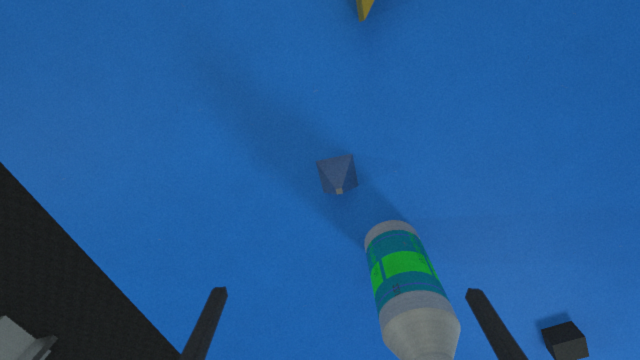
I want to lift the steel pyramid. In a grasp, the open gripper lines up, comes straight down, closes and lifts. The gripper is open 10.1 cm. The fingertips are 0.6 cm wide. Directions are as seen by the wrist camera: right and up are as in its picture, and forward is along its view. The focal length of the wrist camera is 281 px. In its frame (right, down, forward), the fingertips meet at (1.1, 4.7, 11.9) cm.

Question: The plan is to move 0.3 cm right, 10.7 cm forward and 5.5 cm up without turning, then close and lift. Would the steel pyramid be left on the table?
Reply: Yes.

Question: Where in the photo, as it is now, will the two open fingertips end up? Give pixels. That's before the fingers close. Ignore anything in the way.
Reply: (274, 170) and (400, 170)

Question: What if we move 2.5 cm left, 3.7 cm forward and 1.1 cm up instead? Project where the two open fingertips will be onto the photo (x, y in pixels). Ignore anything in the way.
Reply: (204, 244) and (386, 245)

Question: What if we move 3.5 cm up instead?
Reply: (227, 208) and (466, 208)

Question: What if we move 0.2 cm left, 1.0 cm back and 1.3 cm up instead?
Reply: (213, 268) and (474, 269)

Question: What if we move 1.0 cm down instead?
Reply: (227, 315) and (466, 317)

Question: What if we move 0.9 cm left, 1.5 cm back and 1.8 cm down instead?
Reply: (189, 356) and (462, 358)

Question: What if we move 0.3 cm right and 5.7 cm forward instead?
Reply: (262, 255) and (423, 255)

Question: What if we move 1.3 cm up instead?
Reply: (227, 260) and (466, 261)

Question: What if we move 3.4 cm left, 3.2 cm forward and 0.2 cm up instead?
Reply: (182, 263) and (370, 264)
